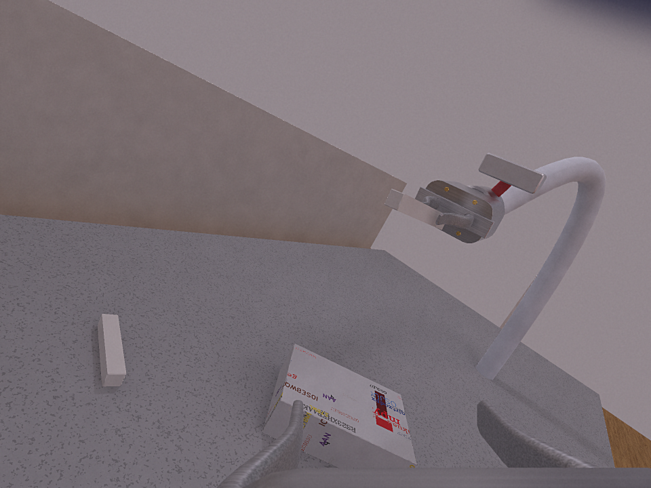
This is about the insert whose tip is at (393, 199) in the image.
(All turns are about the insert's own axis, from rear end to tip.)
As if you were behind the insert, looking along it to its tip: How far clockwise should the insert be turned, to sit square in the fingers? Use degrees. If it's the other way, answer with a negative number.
-4.1
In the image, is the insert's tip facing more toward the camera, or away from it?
Toward
